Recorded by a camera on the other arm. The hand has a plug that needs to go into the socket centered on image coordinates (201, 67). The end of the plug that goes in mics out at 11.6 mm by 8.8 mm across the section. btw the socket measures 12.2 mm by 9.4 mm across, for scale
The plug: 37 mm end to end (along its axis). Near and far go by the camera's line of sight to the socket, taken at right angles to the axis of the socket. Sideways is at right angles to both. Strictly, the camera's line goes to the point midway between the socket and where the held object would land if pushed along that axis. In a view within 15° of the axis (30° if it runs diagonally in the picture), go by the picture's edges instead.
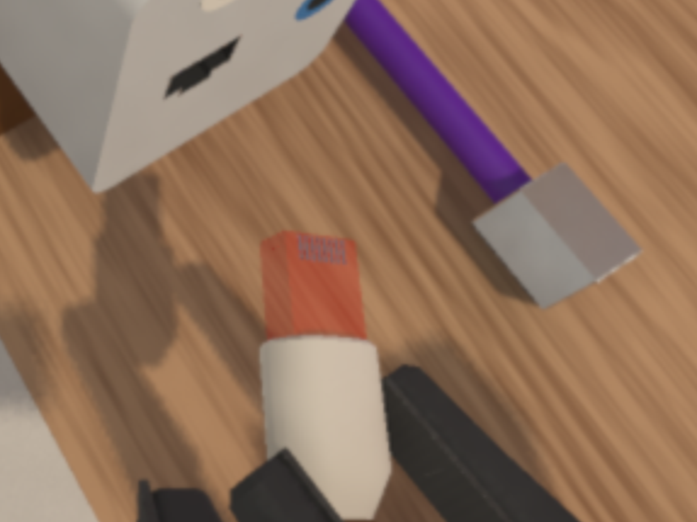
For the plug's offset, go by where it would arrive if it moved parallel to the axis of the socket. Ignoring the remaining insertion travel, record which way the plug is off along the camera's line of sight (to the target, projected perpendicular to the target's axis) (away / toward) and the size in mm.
Away, 8.3 mm

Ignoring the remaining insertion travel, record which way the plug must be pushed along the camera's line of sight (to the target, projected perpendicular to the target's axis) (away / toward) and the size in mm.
Toward, 8.3 mm

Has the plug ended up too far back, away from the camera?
Yes

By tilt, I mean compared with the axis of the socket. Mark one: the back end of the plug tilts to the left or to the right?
left

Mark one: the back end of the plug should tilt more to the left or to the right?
right

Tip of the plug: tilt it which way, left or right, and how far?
31° to the left

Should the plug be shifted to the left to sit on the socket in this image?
No
